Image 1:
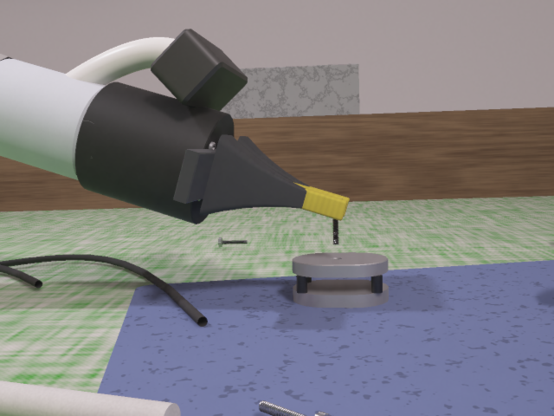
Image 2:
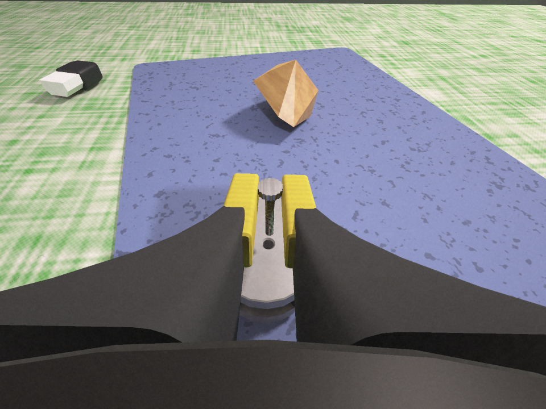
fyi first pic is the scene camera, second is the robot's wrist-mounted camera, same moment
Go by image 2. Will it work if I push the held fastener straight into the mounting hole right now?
Yes. It's lined up and straight, so slide it straight in.
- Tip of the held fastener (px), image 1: [336, 244]
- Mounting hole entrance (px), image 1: [336, 258]
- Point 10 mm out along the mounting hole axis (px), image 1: [335, 237]
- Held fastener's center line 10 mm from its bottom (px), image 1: [335, 223]
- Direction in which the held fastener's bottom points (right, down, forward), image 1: [0.03, 1.00, 0.08]
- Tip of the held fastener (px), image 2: [269, 232]
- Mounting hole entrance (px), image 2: [268, 243]
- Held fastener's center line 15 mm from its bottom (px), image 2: [270, 202]
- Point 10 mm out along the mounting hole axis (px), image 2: [268, 226]
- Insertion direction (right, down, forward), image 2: [-0.03, 0.67, 0.74]
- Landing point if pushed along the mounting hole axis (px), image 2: [269, 243]
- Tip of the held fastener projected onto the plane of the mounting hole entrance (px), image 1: [336, 258]
